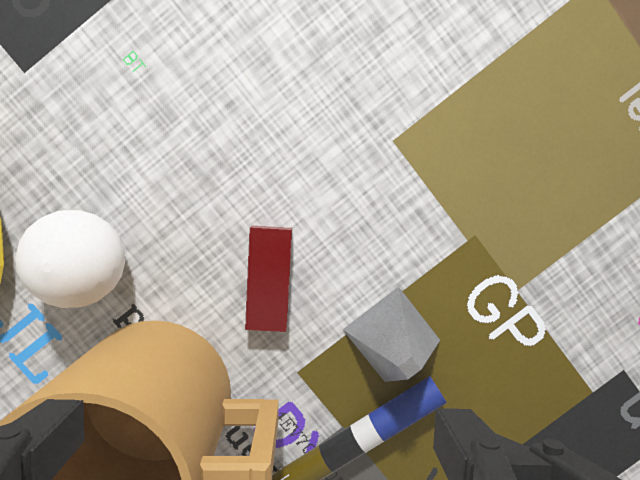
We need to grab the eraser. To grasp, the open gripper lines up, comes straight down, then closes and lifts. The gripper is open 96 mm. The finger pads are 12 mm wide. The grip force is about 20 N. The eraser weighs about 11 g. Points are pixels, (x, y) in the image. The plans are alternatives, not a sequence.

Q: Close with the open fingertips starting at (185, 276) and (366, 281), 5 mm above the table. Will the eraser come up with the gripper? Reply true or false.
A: true

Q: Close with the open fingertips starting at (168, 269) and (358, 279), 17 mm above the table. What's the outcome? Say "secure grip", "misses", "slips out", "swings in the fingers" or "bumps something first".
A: misses

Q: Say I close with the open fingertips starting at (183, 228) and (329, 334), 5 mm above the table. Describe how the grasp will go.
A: It's held firmly, and lifts cleanly.
